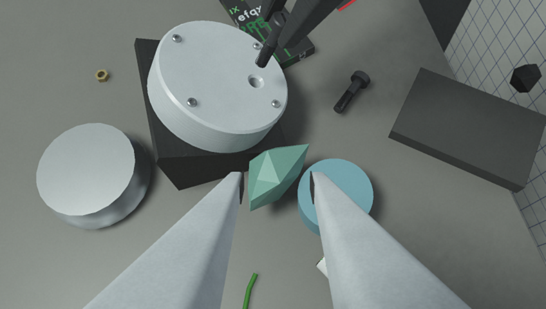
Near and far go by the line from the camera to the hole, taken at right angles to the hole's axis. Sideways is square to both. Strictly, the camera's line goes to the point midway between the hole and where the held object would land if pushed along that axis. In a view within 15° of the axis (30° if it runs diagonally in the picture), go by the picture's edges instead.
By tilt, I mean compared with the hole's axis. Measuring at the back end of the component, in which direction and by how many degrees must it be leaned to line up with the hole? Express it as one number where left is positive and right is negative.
-3°

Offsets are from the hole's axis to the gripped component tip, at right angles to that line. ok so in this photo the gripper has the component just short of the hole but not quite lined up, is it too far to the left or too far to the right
too far to the left

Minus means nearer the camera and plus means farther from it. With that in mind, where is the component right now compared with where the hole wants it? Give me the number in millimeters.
-4 mm

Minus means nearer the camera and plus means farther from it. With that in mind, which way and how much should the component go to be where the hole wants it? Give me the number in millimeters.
+4 mm

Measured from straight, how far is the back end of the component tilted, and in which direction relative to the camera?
3°, away from the camera
